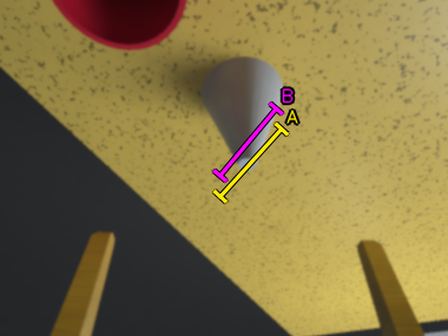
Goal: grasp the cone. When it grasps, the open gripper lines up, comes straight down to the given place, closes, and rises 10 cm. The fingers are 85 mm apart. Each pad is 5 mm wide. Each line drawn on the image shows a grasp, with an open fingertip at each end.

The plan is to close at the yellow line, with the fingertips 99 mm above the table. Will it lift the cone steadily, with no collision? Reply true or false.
false
